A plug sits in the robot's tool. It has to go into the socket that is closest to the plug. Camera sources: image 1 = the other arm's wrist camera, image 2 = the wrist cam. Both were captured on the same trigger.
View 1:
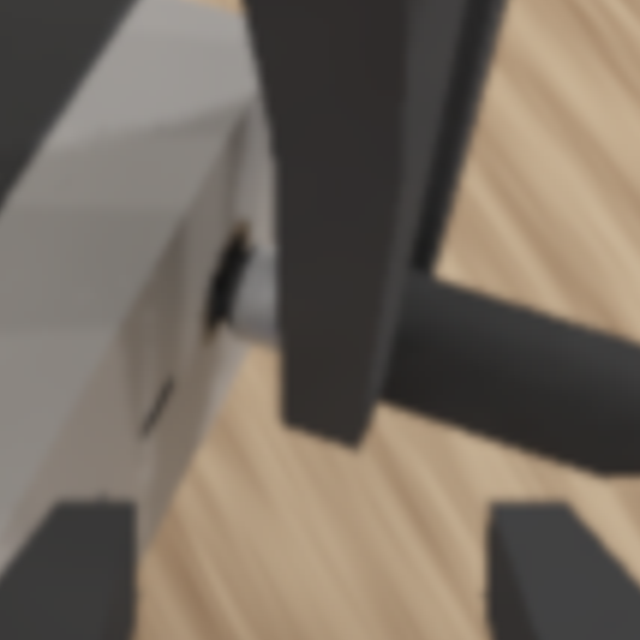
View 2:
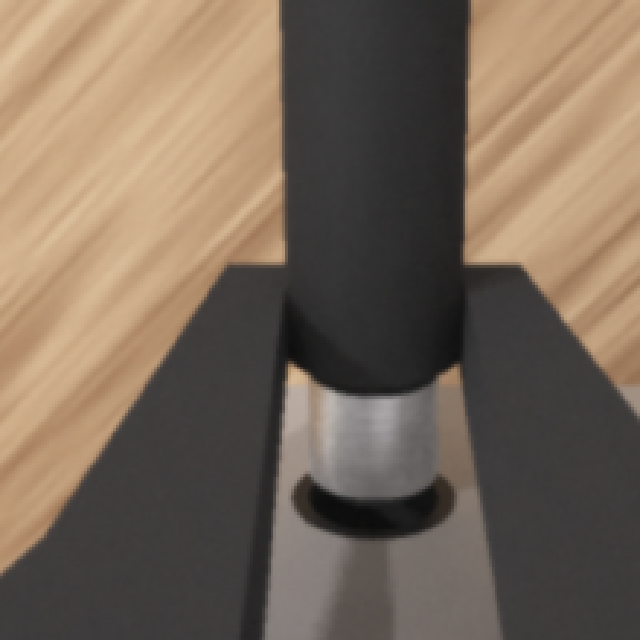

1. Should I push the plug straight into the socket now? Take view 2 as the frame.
Yes. It's lined up and straight, so slide it straight in.
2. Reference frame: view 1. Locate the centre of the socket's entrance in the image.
[225, 281]
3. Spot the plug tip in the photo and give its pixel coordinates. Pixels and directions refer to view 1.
[236, 285]
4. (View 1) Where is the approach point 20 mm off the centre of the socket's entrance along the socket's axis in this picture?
[385, 335]
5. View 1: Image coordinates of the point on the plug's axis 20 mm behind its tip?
[397, 337]
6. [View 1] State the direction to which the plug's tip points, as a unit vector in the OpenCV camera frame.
[-0.93, -0.32, 0.16]
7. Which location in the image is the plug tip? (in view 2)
[373, 483]
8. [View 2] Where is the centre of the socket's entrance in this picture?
[373, 496]
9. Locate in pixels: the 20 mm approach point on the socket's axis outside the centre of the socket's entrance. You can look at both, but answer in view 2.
[374, 303]
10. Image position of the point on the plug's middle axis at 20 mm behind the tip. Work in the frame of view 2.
[374, 289]
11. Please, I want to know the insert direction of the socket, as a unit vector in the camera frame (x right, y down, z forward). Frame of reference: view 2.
[0.00, 0.94, 0.35]
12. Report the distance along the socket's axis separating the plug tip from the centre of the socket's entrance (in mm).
1.4
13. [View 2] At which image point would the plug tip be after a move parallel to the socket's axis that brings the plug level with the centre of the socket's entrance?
[373, 497]
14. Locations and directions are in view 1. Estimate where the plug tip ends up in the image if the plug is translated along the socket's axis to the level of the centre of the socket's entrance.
[225, 281]
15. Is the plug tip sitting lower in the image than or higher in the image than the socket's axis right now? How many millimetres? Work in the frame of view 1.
0.1 mm higher
